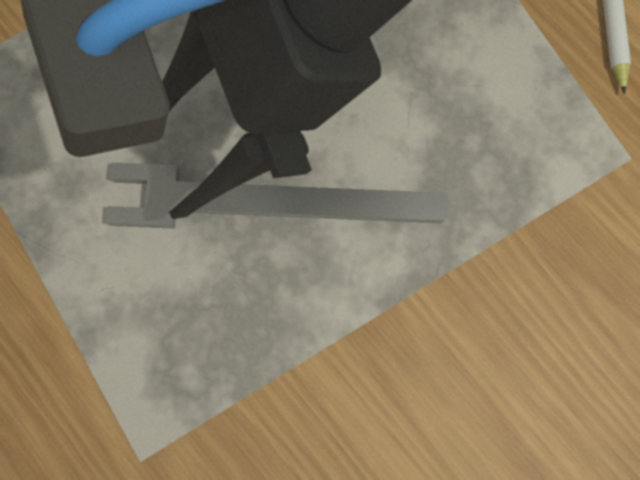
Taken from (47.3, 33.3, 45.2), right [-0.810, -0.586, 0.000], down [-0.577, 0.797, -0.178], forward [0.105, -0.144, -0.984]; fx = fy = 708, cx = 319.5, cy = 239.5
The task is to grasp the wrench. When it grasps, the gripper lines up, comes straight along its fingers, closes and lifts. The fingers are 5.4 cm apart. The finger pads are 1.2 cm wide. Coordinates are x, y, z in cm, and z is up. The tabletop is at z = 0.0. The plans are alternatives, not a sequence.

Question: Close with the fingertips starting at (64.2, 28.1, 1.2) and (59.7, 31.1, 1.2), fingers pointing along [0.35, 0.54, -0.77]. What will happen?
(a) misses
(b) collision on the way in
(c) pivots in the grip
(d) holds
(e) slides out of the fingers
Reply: e

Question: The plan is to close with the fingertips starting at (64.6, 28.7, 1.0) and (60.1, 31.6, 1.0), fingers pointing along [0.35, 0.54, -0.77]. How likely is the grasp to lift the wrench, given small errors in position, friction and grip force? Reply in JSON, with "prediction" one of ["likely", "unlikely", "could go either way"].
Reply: {"prediction": "unlikely"}
